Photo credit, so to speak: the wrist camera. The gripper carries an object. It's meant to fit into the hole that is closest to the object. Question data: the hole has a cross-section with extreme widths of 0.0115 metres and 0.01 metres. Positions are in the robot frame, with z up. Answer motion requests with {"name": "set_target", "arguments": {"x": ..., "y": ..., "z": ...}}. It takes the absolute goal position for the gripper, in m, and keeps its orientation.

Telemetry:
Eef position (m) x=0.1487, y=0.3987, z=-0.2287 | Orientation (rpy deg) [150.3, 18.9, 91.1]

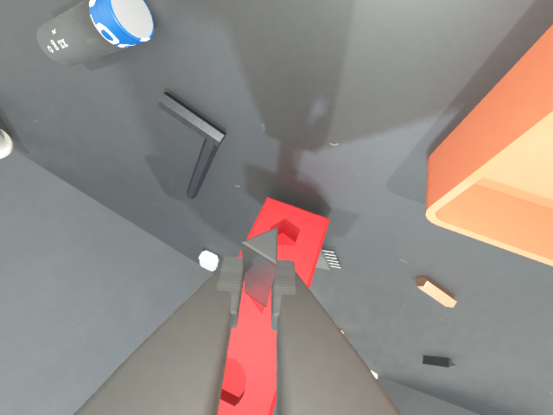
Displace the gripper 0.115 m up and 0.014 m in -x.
{"name": "set_target", "arguments": {"x": 0.1347, "y": 0.3987, "z": -0.1137}}
